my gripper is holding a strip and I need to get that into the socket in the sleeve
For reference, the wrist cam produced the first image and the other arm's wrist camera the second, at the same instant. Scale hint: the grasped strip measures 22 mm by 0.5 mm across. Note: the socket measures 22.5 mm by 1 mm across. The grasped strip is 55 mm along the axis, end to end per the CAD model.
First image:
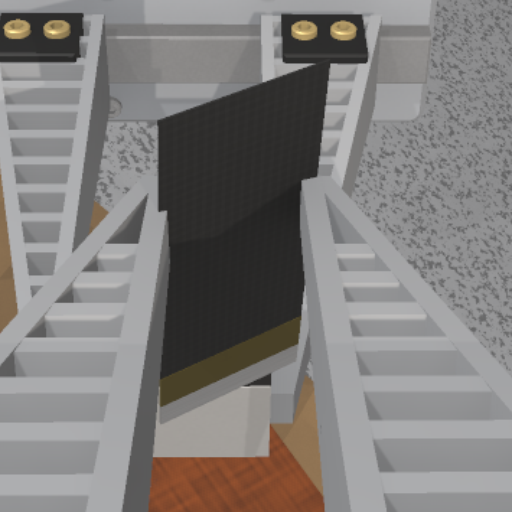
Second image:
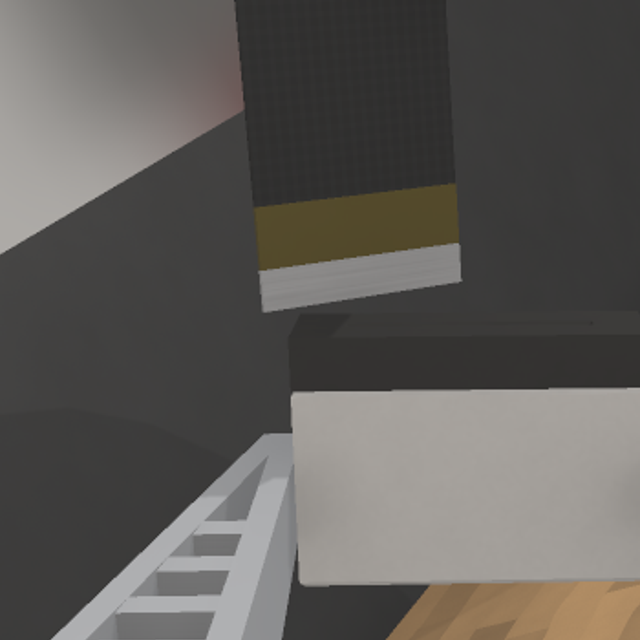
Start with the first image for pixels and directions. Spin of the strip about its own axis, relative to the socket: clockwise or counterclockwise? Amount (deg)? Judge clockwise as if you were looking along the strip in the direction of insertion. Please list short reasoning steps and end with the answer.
Across its tip, its midline runs from x=163, y=422 to x=292, y=361
Matched to the socket, that would run from x=153, y=389 to x=304, y=392
So it's rolled about 31° counterclockwise
=> Counterclockwise, 31°

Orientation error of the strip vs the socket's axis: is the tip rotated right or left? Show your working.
Tip at x=229, y=390
50 mm back along its center line: x=244, y=123
If it were straight, that would be at x=227, y=125
The difference has a component of 17.4 px right
At about 8.93 px/mm, that's 17.4 / 8.93 = 1.9 mm
Its tail end leans asin(1.9 / 50) = 2° that way, so its tip points left
=> Left

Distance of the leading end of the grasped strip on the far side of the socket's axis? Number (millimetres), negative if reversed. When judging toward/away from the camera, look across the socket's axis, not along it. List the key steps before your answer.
The first image: tip at x=229, y=390, socket at x=159, y=334
The second image: tip at x=365, y=296, socket at x=469, y=323
Let g be the gap along the axis, d the offset away from the first image's camera, and s the offset to the right in the first image
s ≈ 9.7 mm
In the first image it looks -8.5 mm out along the axis: 0.62 g + 0.78 d - 0.03 s = -8.5
In the second image it looks 2.8 mm out along the axis: 0.98 g - 0.2 d - 0.01 s = 2.8
Solving: g = 0.7 mm, d = -11.1 mm
=> -11.1

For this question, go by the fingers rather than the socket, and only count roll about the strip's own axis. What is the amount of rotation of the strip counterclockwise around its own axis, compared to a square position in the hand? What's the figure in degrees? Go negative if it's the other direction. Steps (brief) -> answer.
Across its tip, its midline runs from x=163, y=422 to x=292, y=361
Square in the fingers, that would run from x=153, y=389 to x=304, y=392
So it's rolled about 31° counterclockwise
=> 31
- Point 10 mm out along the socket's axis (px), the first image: x=155, y=290
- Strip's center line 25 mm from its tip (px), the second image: x=346, y=35
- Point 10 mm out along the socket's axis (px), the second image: x=467, y=216
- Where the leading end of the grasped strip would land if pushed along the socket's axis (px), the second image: x=365, y=303
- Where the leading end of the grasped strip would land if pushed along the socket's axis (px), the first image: x=229, y=394
